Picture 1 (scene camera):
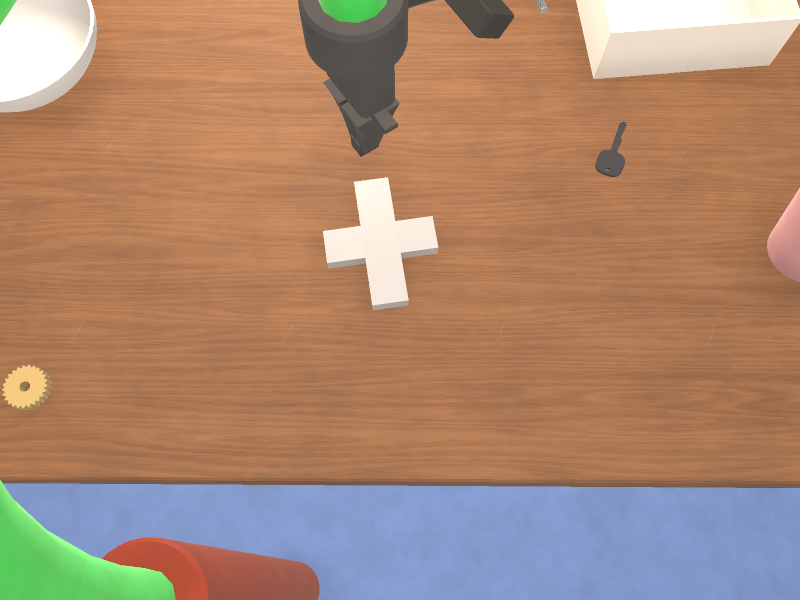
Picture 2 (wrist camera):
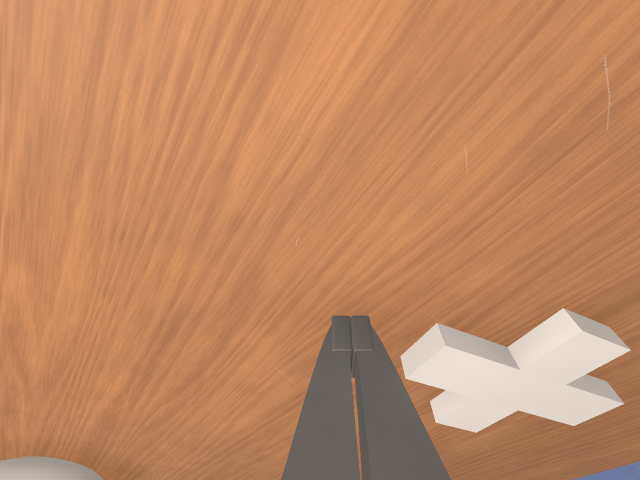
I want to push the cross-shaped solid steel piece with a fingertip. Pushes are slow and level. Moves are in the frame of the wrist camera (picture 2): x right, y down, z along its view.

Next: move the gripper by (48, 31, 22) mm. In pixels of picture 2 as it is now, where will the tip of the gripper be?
(440, 377)

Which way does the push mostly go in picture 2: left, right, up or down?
right

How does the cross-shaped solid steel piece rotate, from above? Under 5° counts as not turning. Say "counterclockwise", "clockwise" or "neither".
counterclockwise

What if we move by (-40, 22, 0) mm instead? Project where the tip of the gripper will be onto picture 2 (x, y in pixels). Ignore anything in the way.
(257, 380)

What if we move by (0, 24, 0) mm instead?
(349, 385)
